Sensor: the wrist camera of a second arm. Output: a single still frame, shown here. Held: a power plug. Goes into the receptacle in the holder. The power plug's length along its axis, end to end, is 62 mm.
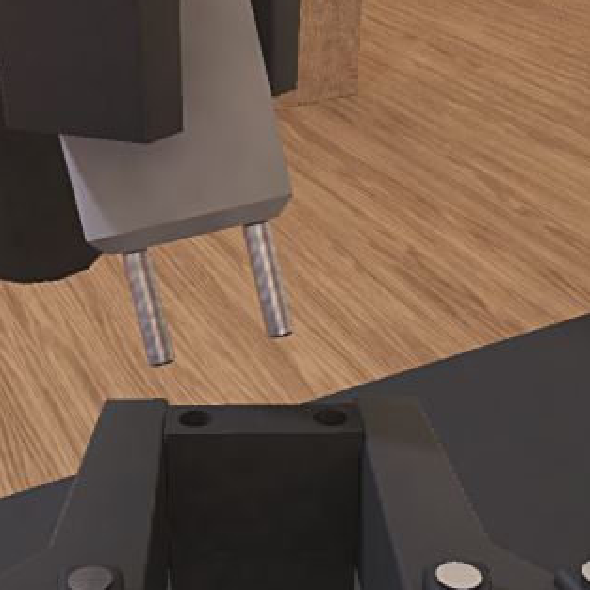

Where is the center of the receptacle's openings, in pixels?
(262,418)

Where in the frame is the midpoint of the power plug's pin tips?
(221,349)

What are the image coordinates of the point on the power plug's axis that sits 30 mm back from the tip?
(176,159)

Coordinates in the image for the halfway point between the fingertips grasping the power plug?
(166,106)

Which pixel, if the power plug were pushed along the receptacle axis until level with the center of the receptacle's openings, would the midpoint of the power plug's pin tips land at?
(222,365)

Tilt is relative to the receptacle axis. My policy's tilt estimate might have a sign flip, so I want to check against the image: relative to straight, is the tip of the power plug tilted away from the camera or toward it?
The tip is tilted toward the camera.

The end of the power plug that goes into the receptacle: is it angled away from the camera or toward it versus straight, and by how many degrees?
Toward the camera, 16°

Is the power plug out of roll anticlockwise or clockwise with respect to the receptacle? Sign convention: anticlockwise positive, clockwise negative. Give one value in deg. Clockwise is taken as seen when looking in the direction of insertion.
4

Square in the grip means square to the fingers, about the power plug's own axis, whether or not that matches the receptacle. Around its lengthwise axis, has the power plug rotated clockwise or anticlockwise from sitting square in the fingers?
anticlockwise

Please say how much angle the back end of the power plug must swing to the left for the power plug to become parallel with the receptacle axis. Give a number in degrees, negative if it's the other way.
-13

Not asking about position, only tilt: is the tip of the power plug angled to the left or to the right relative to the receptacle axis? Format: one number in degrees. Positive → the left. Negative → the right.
-13

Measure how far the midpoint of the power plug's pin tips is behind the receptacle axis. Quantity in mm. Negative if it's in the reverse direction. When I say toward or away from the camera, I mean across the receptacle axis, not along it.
18

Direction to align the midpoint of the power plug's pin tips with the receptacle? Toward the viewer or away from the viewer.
toward
